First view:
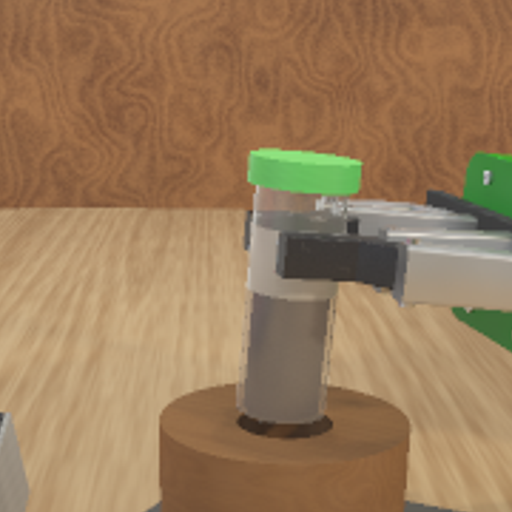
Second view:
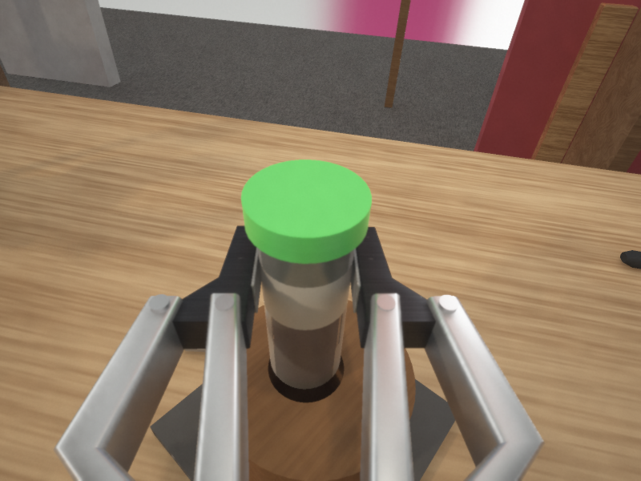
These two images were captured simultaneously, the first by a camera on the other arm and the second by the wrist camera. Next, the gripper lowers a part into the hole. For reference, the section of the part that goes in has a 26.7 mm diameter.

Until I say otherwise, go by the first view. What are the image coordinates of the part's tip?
(280, 411)

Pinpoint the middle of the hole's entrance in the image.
(284, 422)

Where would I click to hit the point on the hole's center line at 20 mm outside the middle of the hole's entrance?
(287, 359)

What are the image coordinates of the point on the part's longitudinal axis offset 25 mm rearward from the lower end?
(288, 331)

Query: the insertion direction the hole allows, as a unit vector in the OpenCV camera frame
[-0.06, 0.93, 0.36]

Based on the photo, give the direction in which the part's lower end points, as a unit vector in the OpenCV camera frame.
[-0.12, 0.93, 0.35]

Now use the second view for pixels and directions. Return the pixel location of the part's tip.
(305, 356)

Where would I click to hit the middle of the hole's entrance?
(306, 366)

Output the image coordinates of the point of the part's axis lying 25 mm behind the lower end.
(305, 318)

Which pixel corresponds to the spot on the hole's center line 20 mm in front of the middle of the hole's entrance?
(307, 334)

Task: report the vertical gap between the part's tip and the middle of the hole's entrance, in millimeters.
4

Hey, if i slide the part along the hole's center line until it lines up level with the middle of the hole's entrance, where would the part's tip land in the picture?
(305, 362)

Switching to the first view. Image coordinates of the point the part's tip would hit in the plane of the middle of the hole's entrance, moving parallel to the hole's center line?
(279, 423)

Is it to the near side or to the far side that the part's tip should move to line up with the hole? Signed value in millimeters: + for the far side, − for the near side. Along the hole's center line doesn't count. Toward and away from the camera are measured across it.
1

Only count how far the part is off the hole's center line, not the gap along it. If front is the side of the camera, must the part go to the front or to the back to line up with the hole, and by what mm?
To the back, 1 mm.

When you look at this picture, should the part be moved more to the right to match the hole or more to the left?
right

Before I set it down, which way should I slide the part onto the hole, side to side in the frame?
Right

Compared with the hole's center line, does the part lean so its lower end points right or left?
Left
